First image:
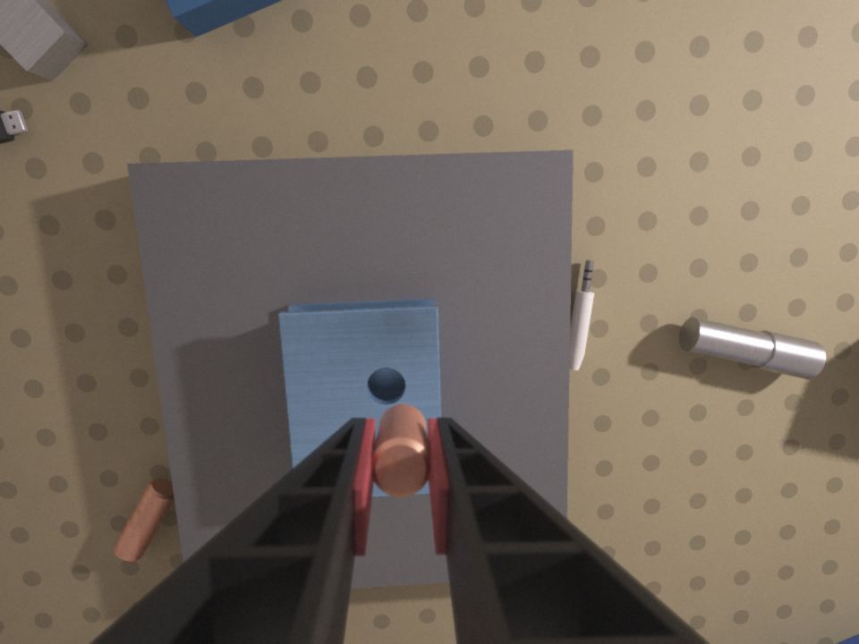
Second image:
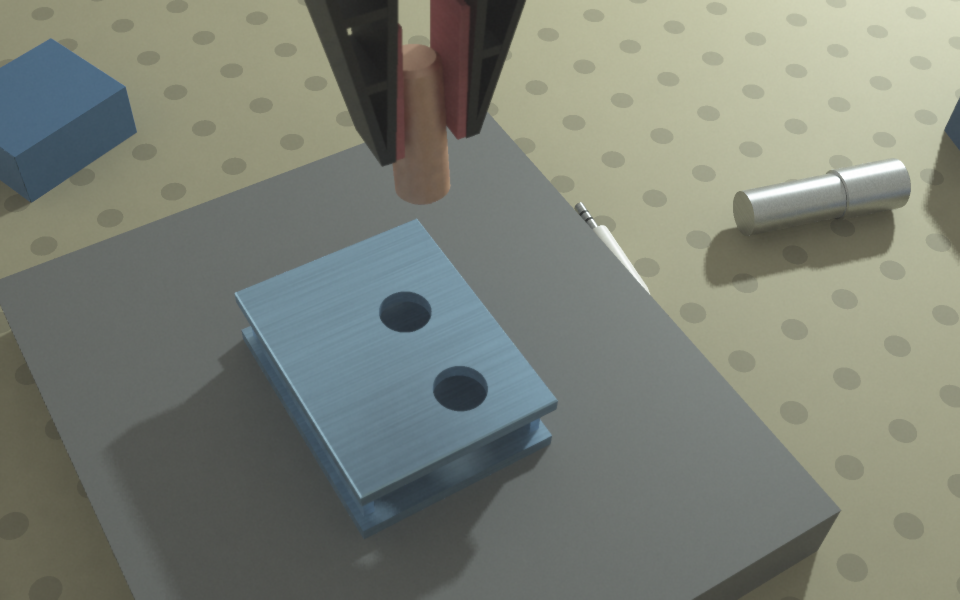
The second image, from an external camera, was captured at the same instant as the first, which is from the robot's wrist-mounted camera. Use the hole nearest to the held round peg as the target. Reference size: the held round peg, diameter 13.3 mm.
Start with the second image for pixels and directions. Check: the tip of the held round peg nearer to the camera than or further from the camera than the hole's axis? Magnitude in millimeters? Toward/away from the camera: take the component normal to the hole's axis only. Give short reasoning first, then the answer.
The second image: leading end at [423, 190], hole at [405, 311]
The first image: leading end at [402, 425], hole at [386, 386]
Let g be the gap along the axis, d the offset away from the second image's camera, and s the offset to the right in the second image
s ≈ 4.5 mm
In the second image it looks 29.2 mm out along the axis: 0.63 g + 0.78 d - 0.01 s = 29.2
In the first image it looks 10.8 mm out along the axis: 0.31 g - 0.89 d + 0.34 s = 10.8
Solving: g = 41.4 mm, d = 4.0 mm
So: 4.0 mm further

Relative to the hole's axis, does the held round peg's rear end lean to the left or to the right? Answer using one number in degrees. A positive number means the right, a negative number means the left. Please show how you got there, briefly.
Leading end at [423, 190]
30 mm back along its center line: [413, 85]
If it were straight, that would be at [423, 94]
The difference has a component of 9.9 px to the left
At about 4.5 px/mm, that's 9.9 / 4.5 = 2.2 mm
Its rear end leans asin(2.2 / 30) = 4° that way, so its leading end points to the right
So: -4

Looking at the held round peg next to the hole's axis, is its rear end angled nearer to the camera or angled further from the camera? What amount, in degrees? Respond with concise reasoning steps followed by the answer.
Leading end at [423, 190]
30 mm back along its center line: [413, 85]
If it were straight, that would be at [423, 94]
The difference has a component of 10.8 px further from the camera
At about 2.98 px/mm, that's 10.8 / 2.98 = 3.6 mm
Its rear end leans asin(3.6 / 30) = 7° that way, so its leading end points nearer to the camera
So: 7° further
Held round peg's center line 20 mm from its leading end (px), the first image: [401, 446]
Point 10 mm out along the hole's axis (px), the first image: [385, 395]
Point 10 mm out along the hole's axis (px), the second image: [405, 287]
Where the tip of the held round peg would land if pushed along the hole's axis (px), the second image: [422, 299]
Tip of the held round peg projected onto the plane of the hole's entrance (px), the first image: [402, 381]

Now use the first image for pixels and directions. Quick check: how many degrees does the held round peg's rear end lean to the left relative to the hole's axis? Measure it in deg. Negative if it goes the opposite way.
+1
